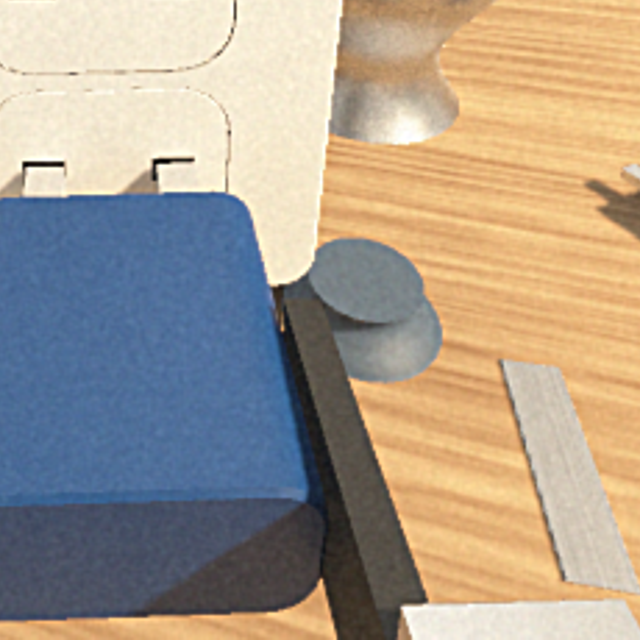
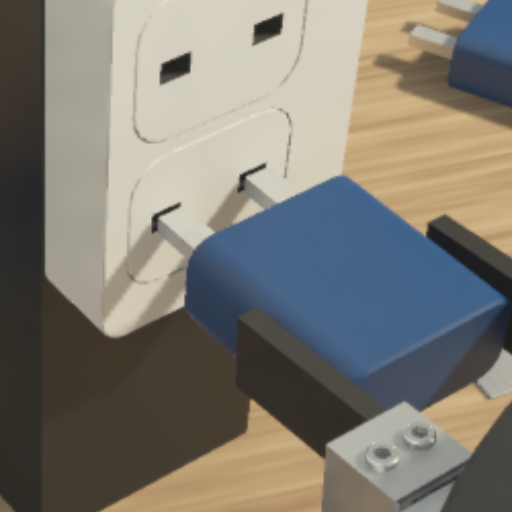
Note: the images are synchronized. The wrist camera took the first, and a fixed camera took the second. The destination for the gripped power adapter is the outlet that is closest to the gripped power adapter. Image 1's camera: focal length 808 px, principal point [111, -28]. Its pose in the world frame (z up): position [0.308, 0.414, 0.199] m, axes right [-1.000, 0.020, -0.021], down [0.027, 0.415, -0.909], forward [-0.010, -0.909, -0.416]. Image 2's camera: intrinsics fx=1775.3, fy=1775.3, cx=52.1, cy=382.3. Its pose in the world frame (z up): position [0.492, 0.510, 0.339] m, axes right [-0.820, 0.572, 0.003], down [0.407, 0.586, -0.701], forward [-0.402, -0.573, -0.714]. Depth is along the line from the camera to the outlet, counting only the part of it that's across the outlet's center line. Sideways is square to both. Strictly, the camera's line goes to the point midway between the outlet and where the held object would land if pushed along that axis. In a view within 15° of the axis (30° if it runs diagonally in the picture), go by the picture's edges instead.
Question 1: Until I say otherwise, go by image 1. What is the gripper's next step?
It's lined up and straight, so push it straight in.
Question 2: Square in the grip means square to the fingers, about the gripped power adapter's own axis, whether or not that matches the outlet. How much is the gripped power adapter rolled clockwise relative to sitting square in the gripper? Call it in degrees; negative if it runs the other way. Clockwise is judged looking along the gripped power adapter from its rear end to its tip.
0
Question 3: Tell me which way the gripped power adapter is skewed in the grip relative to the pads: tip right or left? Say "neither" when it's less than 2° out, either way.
neither
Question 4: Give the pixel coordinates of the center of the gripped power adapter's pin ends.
[110, 172]
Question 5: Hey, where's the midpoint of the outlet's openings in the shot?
[108, 171]
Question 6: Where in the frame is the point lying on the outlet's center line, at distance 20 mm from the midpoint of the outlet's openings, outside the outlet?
[110, 257]
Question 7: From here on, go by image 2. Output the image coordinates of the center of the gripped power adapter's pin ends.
[212, 198]
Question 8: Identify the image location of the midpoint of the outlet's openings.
[209, 197]
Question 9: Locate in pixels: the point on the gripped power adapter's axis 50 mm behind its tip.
[381, 339]
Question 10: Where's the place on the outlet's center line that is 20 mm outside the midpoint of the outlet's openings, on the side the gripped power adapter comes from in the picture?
[273, 251]
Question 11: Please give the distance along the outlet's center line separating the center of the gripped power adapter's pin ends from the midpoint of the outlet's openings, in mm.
0.5 mm
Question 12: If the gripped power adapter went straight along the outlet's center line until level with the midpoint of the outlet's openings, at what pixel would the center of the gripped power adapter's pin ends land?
[211, 196]
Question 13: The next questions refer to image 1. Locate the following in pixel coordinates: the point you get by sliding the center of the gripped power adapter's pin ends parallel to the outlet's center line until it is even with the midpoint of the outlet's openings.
[110, 170]
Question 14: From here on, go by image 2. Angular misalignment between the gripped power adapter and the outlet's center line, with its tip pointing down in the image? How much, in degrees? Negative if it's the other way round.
0
